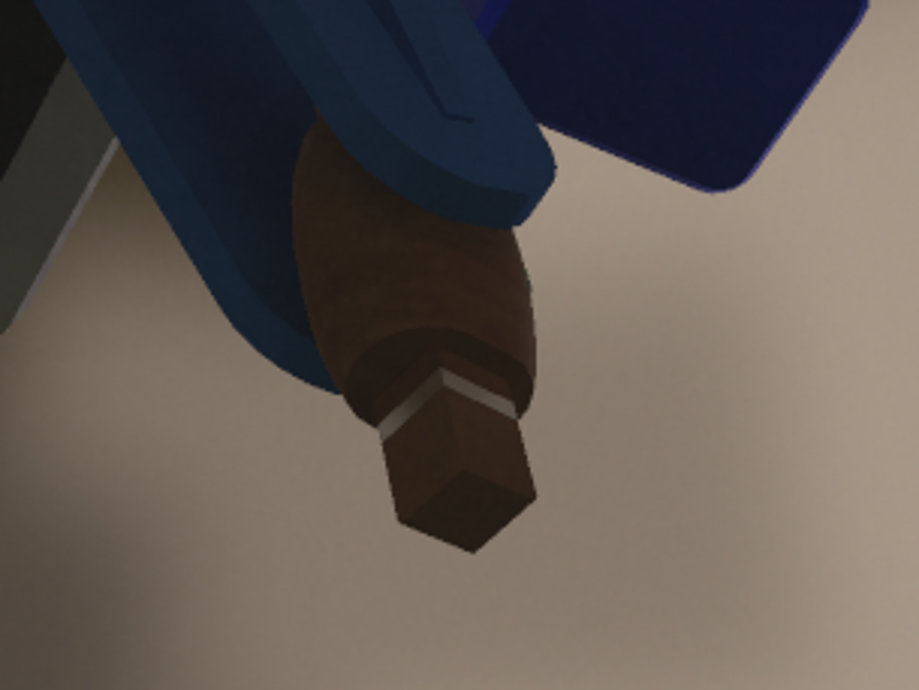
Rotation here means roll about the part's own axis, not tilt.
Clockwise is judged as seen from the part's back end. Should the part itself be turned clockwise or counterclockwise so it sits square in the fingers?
Clockwise
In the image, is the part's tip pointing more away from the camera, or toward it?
Toward
